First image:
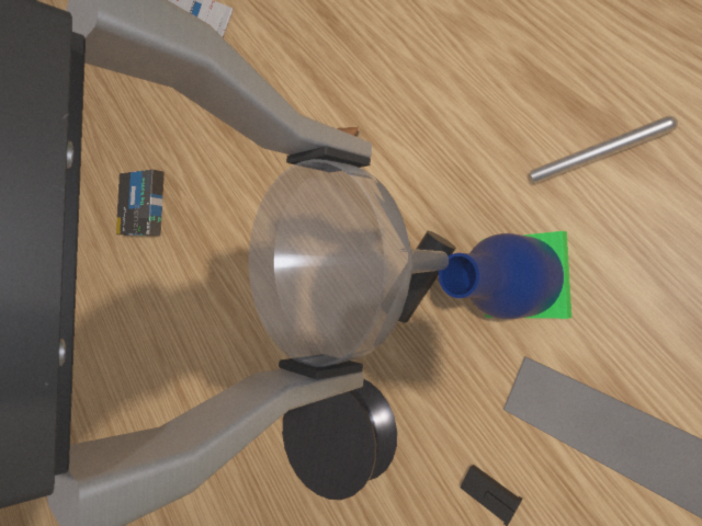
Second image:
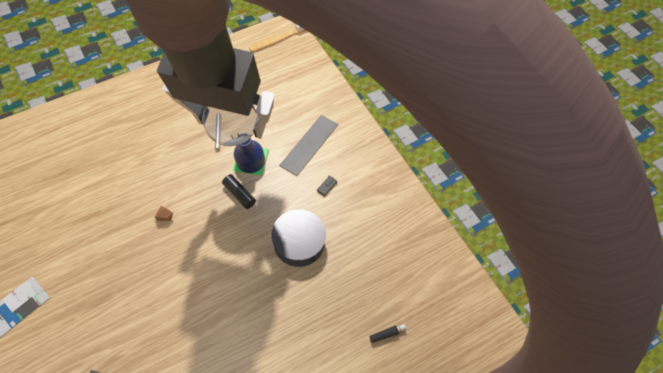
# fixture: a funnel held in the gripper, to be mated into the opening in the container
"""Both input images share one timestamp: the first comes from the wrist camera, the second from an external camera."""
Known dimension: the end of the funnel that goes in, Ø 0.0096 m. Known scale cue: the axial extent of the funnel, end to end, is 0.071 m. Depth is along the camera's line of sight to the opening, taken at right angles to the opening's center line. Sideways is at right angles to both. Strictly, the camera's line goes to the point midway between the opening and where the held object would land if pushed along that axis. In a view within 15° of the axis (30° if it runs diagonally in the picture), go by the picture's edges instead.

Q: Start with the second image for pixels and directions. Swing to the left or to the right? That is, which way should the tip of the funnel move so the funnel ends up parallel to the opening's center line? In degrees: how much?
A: 1° right
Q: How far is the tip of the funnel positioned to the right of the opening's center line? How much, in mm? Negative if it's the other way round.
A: -9.2
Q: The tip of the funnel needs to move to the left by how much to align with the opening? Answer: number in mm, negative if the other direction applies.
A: -9.2
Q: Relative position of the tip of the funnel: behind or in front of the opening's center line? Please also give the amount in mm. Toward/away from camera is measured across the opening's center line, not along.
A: 3.3 mm in front
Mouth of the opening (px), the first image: (458, 275)
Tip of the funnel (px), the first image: (440, 260)
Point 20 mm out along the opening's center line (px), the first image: (430, 275)
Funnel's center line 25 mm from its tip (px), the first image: (402, 261)
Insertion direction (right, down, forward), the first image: [0.67, 0.03, 0.74]
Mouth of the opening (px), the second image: (244, 139)
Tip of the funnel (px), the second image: (237, 143)
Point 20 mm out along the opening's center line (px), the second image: (241, 132)
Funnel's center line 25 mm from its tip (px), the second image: (235, 135)
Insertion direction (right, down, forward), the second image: [-0.01, 0.36, 0.93]
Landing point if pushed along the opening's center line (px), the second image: (237, 143)
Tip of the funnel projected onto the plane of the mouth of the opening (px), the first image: (441, 260)
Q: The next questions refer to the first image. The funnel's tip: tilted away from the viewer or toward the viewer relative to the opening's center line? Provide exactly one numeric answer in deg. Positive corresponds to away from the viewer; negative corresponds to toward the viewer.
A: -1
